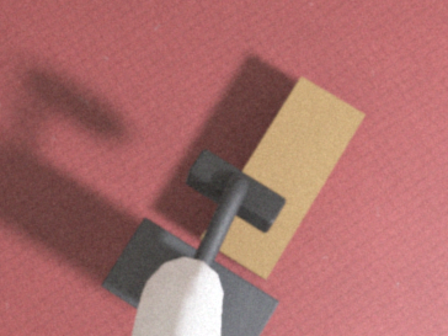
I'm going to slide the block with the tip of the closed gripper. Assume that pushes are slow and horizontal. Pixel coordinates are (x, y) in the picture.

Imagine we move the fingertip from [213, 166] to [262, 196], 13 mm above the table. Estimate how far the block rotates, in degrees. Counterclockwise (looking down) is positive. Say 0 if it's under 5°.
19
